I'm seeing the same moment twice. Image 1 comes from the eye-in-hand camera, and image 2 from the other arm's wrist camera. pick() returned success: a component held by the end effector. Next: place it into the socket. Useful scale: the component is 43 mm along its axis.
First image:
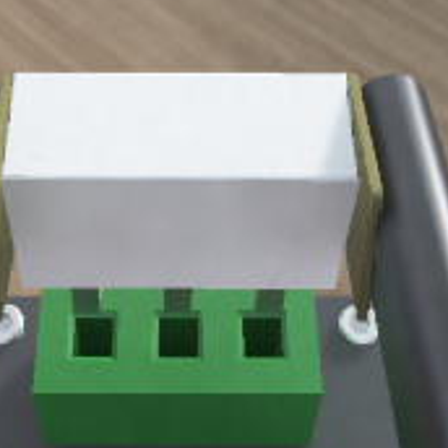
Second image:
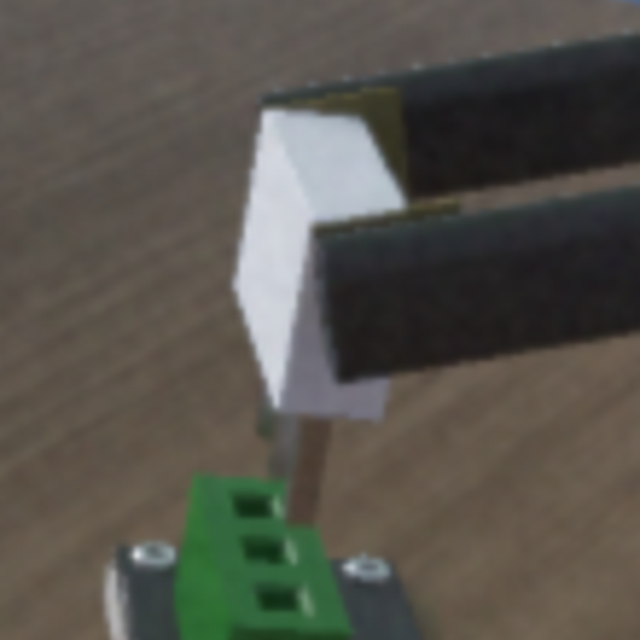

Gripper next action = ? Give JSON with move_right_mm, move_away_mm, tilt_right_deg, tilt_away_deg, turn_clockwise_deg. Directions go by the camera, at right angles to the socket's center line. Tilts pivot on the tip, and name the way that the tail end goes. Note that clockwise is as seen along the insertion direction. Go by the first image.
{"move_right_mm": 0.0, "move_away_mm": 0.1, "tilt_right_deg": 0, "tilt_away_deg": 0, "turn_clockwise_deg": 0}
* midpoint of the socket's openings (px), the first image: (177, 335)
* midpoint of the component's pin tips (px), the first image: (177, 300)
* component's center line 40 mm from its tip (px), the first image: (180, 139)
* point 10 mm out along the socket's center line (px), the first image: (177, 303)
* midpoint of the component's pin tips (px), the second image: (282, 474)
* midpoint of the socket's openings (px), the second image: (268, 549)
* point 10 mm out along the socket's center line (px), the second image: (280, 483)
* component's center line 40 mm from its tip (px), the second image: (333, 190)
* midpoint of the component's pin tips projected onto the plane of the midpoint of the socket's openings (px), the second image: (269, 549)
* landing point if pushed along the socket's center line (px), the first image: (177, 336)
